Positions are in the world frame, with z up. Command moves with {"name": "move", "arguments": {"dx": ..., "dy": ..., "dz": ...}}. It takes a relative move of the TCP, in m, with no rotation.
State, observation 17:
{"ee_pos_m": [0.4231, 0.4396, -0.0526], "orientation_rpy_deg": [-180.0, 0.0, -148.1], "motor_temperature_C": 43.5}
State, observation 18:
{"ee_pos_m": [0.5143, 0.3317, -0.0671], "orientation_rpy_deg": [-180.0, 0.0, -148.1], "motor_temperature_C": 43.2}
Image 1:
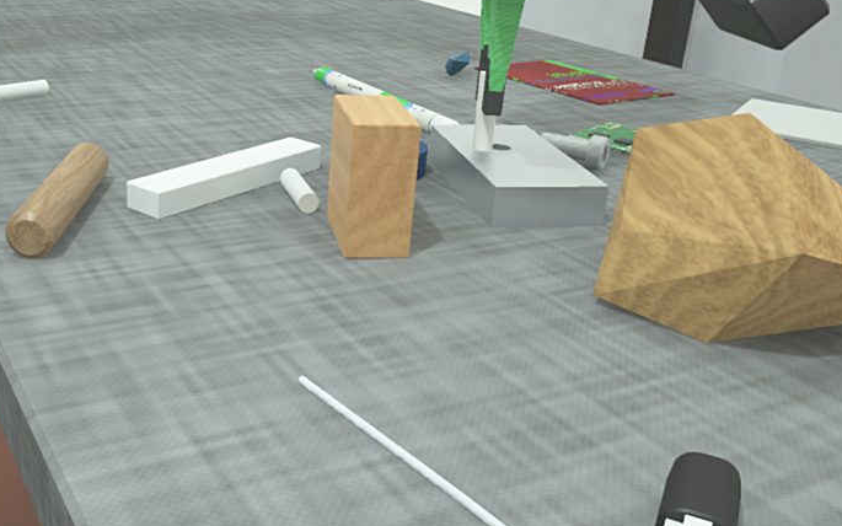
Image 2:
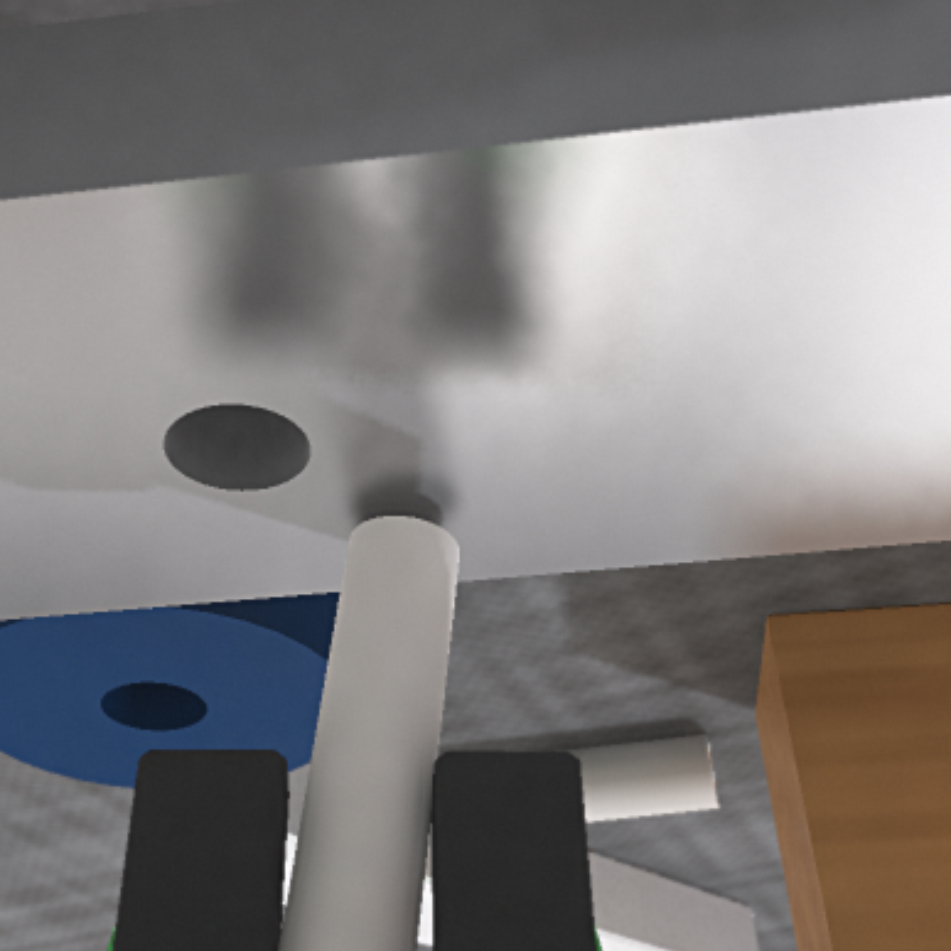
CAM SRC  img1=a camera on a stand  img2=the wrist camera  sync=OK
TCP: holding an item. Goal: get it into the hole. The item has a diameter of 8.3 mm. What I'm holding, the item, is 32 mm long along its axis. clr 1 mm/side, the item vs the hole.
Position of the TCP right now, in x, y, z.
[0.5143, 0.3317, -0.0671]
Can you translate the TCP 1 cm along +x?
{"name": "move", "arguments": {"dx": 0.0100, "dy": 0.0000, "dz": 0.0000}}
